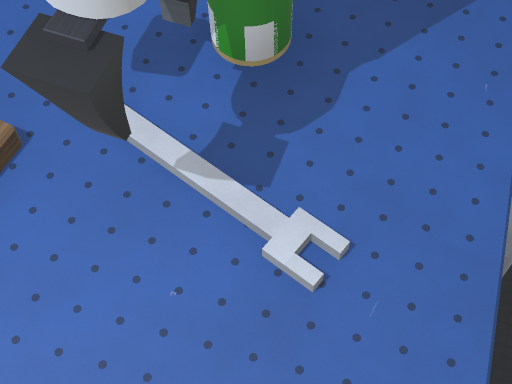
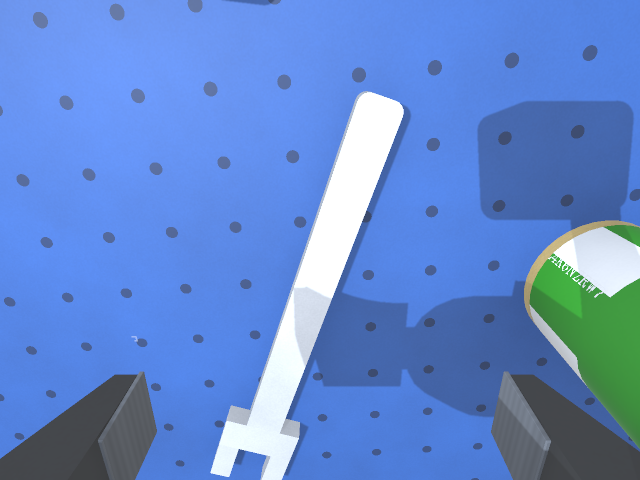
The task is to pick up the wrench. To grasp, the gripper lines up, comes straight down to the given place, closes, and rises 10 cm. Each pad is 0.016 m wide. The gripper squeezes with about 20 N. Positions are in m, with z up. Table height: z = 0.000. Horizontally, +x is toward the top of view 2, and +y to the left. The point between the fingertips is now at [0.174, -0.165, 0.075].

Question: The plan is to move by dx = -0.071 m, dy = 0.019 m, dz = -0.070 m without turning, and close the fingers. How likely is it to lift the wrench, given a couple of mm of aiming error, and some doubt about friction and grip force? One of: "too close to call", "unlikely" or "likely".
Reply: likely

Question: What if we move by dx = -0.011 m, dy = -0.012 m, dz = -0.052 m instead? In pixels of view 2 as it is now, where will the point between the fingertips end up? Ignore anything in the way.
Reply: [358, 311]

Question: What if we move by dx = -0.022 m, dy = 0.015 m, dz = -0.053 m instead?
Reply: [279, 336]

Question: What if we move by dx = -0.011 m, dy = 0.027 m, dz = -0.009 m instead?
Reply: [211, 408]
